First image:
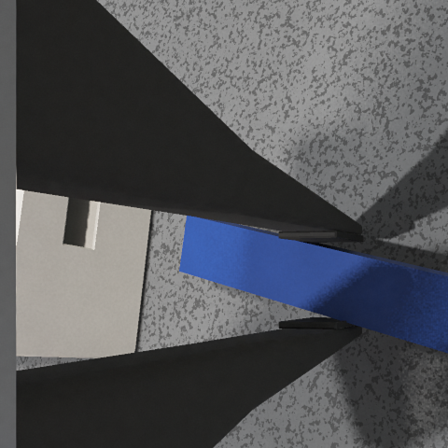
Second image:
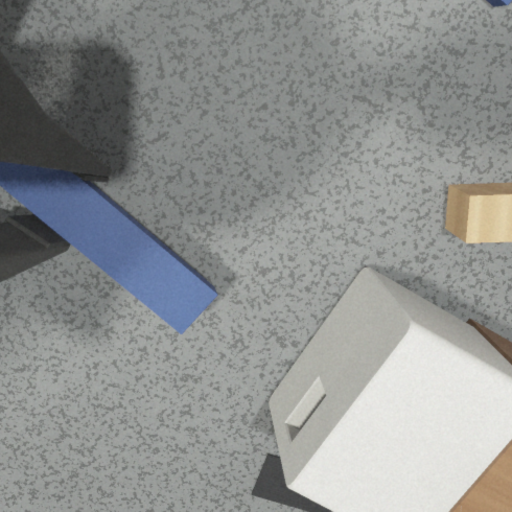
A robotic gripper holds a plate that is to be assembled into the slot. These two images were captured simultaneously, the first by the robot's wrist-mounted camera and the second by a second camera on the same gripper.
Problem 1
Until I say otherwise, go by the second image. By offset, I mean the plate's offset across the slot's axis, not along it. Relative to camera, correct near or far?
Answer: Near

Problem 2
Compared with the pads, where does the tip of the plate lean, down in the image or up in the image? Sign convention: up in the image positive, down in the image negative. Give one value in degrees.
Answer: -12

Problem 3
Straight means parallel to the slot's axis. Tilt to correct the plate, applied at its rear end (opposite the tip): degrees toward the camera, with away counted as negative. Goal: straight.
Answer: -5°

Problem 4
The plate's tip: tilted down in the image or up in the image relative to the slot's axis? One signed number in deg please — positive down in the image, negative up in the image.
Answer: 10

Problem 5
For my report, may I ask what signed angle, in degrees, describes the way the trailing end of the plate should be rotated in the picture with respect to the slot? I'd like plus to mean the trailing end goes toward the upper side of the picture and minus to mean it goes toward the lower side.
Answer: -10°

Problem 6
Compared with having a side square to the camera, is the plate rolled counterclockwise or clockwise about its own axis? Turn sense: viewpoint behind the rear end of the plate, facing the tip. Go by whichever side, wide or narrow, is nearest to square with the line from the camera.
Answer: Clockwise

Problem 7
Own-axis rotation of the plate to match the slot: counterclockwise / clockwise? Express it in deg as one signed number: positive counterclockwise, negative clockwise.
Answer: -7
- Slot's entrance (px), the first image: [82, 217]
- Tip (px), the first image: [193, 243]
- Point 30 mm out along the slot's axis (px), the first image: [148, 212]
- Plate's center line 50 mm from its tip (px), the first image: [330, 280]
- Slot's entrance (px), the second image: [304, 409]
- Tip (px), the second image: [198, 310]
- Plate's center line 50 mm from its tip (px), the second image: [62, 197]
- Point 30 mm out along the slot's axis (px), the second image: [212, 359]
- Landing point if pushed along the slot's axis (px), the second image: [312, 373]
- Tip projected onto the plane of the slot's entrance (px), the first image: [106, 246]
